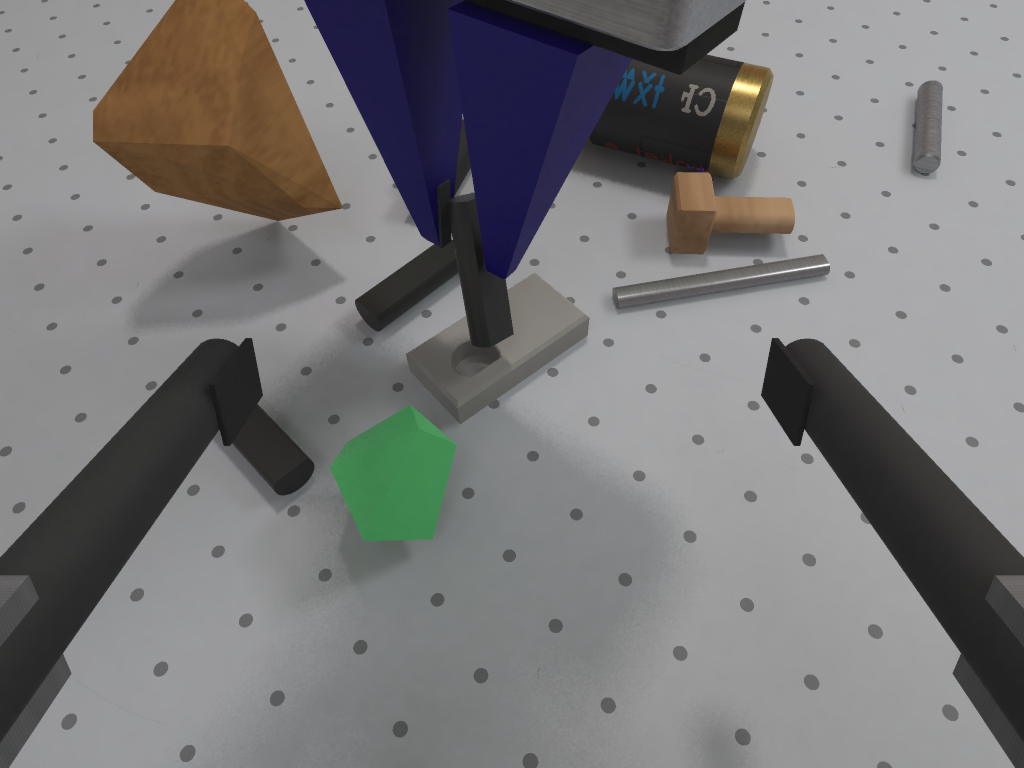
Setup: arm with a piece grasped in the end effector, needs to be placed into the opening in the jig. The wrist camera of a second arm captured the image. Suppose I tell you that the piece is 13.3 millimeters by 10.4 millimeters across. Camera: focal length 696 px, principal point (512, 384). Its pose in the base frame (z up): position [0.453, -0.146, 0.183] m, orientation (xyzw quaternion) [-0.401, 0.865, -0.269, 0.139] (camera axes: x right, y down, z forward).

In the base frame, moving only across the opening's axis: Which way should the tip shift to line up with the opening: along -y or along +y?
+y

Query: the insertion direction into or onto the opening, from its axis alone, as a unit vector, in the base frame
[0.00, 0.00, -1.00]

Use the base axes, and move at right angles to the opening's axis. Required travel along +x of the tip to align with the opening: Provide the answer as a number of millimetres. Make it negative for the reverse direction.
5.3

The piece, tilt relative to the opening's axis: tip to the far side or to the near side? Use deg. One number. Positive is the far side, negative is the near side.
-31

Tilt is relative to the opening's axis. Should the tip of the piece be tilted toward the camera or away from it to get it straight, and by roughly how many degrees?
Away from the camera, 31°

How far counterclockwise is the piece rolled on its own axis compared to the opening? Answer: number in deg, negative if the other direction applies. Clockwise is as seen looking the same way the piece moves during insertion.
14

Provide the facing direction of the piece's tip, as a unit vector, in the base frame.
[-0.46, 0.23, -0.85]

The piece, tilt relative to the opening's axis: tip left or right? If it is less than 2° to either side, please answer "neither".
Right

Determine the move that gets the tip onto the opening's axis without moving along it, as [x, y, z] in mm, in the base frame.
[5.3, 3.3, 0.0]

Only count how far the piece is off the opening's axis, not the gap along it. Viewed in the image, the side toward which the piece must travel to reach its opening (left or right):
Left

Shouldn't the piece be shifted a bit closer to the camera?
No

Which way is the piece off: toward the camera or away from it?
Toward the camera, 2.5 mm.
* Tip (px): (492, 339)
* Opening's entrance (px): (475, 357)
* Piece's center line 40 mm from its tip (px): (470, 203)
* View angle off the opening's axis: 38°
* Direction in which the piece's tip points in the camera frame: [0.14, 0.91, 0.40]
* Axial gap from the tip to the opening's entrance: 11.5 mm
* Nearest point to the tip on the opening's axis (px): (473, 334)
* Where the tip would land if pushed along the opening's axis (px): (494, 362)
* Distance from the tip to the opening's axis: 6.2 mm
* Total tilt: 31°
